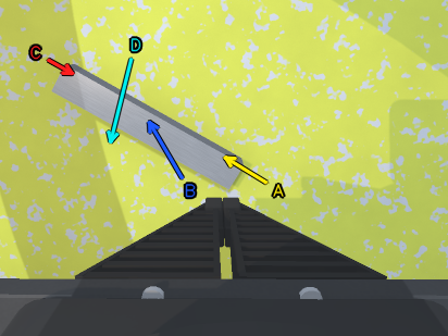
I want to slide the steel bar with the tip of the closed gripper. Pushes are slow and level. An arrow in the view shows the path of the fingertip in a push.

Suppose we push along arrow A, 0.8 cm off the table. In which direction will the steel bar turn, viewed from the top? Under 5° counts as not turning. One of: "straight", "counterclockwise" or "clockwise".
straight
